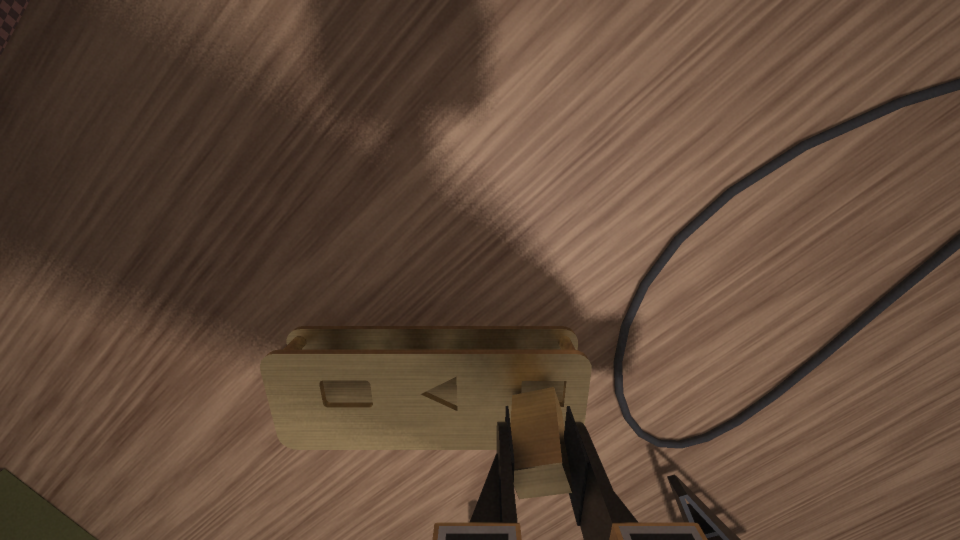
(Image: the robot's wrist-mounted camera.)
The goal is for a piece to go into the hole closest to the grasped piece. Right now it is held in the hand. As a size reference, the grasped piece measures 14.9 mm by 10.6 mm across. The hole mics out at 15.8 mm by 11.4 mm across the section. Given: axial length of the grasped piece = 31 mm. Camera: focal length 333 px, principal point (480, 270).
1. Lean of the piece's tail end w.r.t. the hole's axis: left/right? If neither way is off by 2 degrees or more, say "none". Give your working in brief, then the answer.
Leading end at (537, 402)
30 mm back along its center line: (539, 479)
If it were straight, that would be at (555, 481)
The difference has a component of 14.4 px left
At about 3.73 px/mm, that's 14.4 / 3.73 = 3.9 mm
Its tail end leans asin(3.9 / 30) = 7° that way, so its leading end points right
Answer: left
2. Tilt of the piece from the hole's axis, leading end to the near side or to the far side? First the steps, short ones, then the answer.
If it were straight, the piece would be seen about 42° from end-on
It's seen about 40° from end-on
Its tail end leans 42 - 40 = 2° to the near side, so its leading end points to the far side
Answer: far side
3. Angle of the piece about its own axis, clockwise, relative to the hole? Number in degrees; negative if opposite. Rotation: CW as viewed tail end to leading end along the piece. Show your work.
Across its leading end, its midline runs from (516, 406) to (558, 398)
Matched to the hole, that would run from (515, 400) to (558, 404)
So it's rolled about 20° counterclockwise
Answer: -20
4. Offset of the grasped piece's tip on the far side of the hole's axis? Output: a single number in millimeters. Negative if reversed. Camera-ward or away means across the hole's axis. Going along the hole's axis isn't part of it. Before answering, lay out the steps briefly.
Leading end at (537, 402), hole at (543, 394)
Gap along the axis ≈ 2.4 mm
Pushed straight in, it lands at (536, 398)
Its miss has a component of 2.3 px to the far side
Scale that way ≈ 2.27 px/mm
Offset = 2.3 / 2.27 = 1.0 mm
Answer: 1.0
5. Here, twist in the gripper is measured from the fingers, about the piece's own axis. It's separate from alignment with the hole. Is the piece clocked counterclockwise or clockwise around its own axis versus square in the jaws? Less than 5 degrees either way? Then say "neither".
counterclockwise
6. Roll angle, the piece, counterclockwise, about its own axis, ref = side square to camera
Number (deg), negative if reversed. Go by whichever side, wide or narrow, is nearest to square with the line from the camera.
15
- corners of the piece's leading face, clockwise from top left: (512, 394), (553, 386), (562, 411), (521, 418)
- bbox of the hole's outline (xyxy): [520, 381, 566, 407]
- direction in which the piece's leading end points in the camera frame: [0.14, -0.31, 0.94]
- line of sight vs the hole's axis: 41 degrees
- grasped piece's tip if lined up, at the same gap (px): (544, 398)
